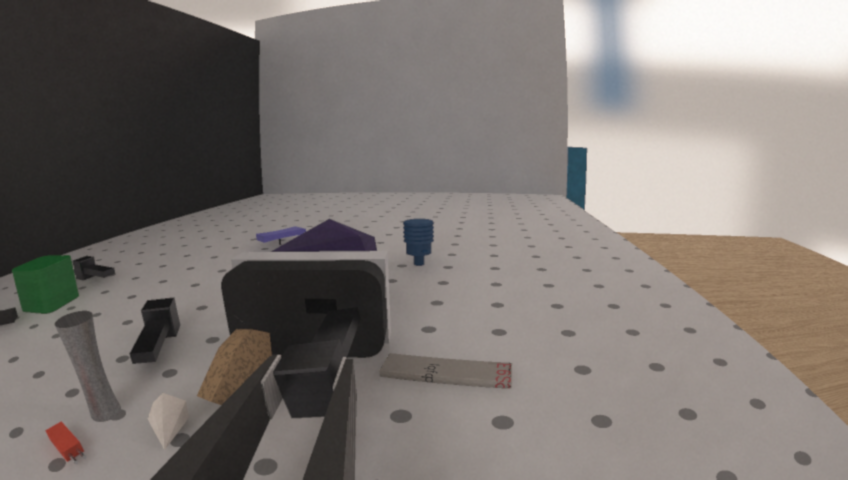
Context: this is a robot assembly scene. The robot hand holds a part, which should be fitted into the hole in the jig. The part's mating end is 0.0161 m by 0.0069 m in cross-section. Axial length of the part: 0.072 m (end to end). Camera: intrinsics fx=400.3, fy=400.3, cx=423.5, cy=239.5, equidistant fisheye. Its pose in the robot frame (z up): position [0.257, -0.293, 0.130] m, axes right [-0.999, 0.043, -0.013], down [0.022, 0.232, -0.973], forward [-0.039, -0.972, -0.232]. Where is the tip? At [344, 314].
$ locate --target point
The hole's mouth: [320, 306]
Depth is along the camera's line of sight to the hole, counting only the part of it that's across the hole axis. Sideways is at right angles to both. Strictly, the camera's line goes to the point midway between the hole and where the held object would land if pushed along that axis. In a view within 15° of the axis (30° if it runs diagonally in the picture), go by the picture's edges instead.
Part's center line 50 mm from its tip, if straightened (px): [323, 363]
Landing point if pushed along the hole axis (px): [348, 305]
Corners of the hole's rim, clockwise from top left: [304, 298], [336, 298], [337, 313], [306, 313]
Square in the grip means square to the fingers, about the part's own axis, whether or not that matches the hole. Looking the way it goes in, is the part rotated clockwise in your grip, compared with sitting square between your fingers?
No
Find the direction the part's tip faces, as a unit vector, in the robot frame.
[-0.06, -1.00, 0.02]
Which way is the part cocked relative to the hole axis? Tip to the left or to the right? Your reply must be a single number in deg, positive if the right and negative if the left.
0.5
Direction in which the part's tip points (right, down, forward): [0.01, -0.25, 0.97]
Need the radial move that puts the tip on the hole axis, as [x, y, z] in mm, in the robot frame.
[15.9, -0.6, -0.4]
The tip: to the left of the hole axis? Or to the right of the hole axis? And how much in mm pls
Right, 13.6 mm
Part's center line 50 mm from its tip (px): [321, 365]
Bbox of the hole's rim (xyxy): [304, 298, 337, 313]
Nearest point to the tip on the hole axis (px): [315, 315]
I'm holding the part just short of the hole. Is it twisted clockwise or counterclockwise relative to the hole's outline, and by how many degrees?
Counterclockwise, 9.5 degrees.
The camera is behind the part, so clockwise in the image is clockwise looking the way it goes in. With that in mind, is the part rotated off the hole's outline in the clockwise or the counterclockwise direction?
It's rotated off in the counterclockwise direction.
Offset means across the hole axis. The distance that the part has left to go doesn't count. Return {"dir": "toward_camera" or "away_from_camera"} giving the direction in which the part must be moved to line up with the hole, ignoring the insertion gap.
{"dir": "away_from_camera"}
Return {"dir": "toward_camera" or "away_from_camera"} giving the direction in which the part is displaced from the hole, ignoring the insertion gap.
{"dir": "toward_camera"}
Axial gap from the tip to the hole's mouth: 12.2 mm
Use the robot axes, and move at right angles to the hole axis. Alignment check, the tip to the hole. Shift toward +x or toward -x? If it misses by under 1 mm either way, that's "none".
+x
